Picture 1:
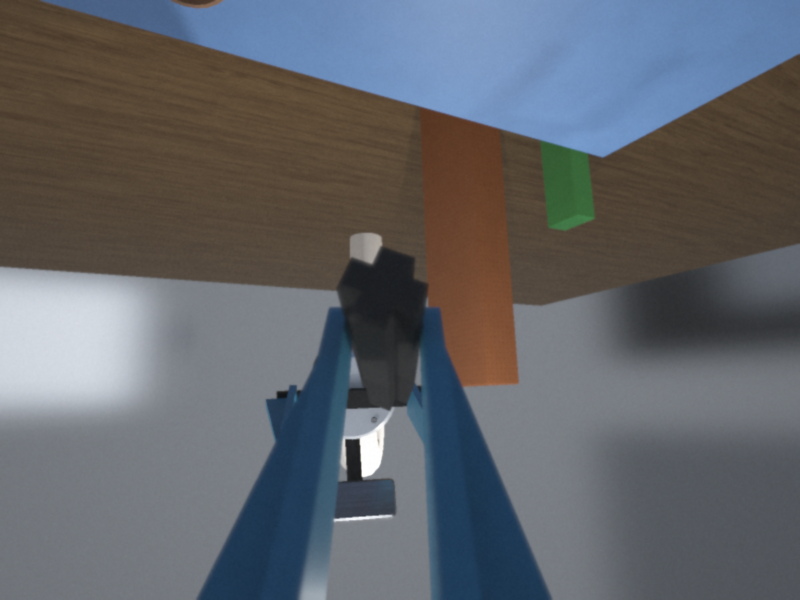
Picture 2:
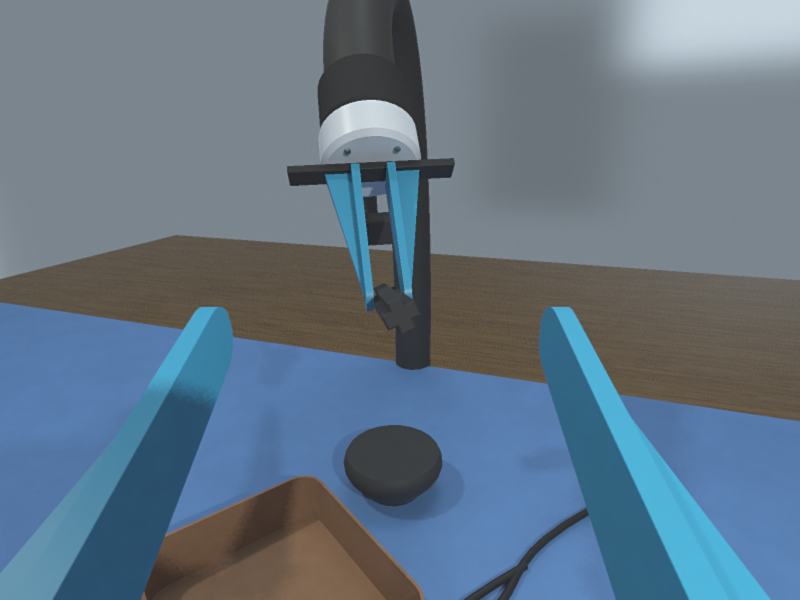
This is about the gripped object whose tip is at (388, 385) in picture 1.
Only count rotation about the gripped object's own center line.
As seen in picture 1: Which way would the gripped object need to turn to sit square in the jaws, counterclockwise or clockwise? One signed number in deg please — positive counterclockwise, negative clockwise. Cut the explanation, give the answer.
+21

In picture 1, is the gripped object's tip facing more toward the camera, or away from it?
Away

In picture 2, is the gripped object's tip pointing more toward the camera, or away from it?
Toward

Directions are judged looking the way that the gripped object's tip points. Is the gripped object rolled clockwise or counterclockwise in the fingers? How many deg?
Clockwise, 21 degrees
